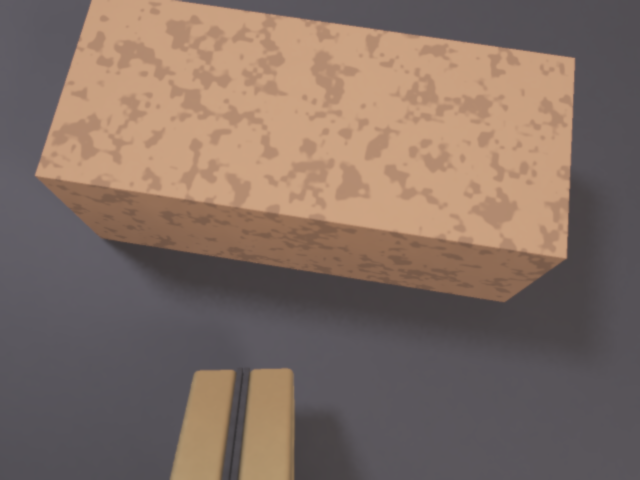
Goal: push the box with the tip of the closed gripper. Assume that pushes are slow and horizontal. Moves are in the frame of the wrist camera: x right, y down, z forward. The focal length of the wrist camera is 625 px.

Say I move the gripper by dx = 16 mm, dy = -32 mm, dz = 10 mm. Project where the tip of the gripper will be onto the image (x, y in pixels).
[348, 187]

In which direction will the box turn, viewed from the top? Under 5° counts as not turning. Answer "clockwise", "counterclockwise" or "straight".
counterclockwise
